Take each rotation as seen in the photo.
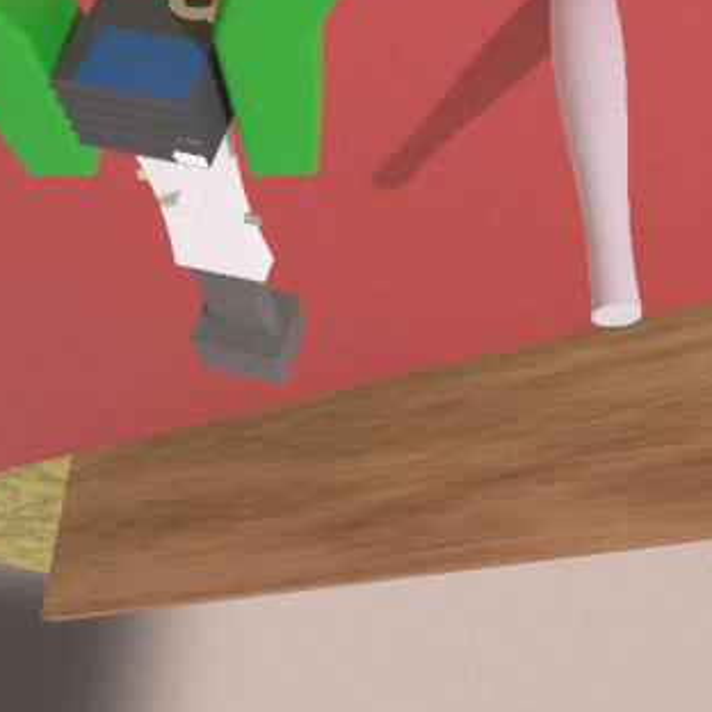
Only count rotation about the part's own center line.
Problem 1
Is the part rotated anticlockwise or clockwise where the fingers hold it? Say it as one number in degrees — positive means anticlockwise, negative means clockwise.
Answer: -13
